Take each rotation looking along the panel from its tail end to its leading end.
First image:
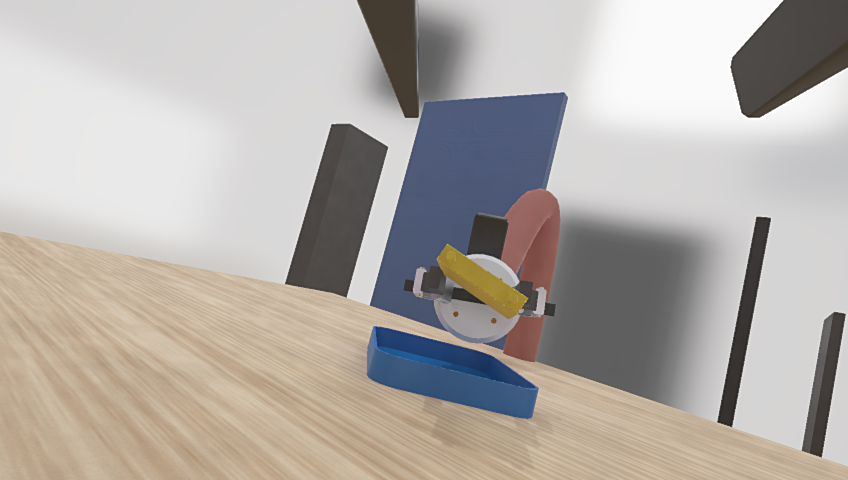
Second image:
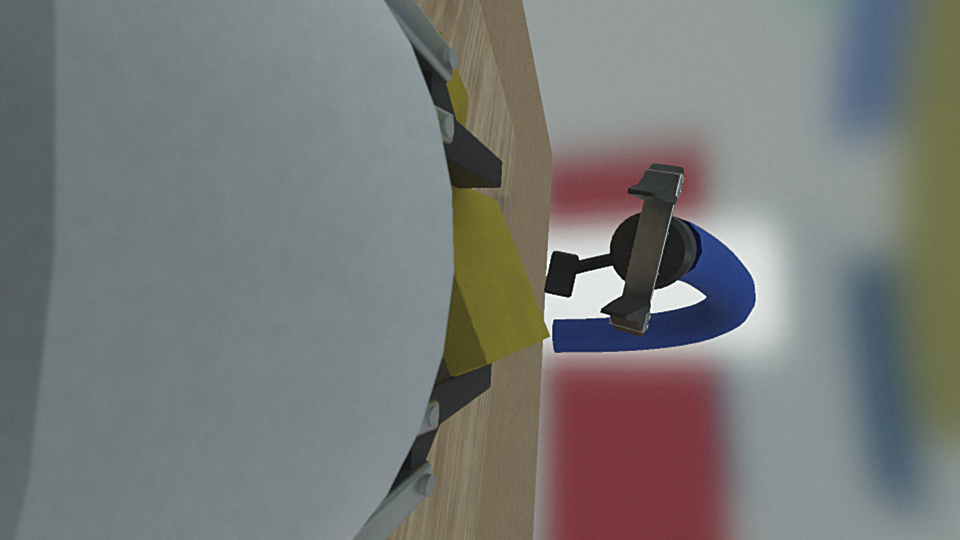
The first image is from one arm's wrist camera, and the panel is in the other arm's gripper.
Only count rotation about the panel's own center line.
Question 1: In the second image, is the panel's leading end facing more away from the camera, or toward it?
away

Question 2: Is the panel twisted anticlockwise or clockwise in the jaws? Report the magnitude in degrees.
25° anticlockwise
